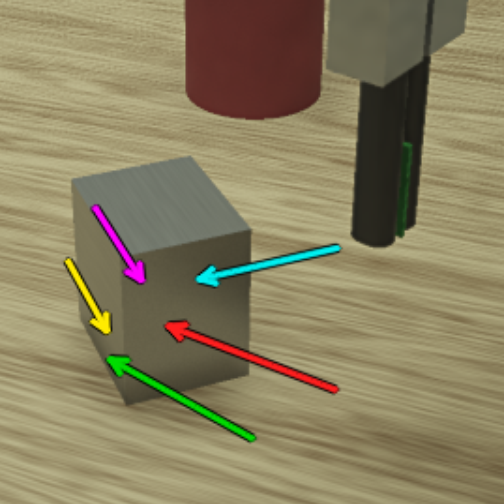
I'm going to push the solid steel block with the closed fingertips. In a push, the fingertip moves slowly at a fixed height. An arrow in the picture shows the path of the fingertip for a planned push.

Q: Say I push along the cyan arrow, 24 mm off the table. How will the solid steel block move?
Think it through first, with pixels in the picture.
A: The push goes from (337, 248) to (199, 279).
In the picture, it goes mostly left.
The center of mass is at (159, 276). Projected to the push's height, it's at (159, 288).
The push's line passes through the center of mass.
Pushing left, through the center of mass, slides it with almost no turn.
Answer: It slides along with almost no turn.
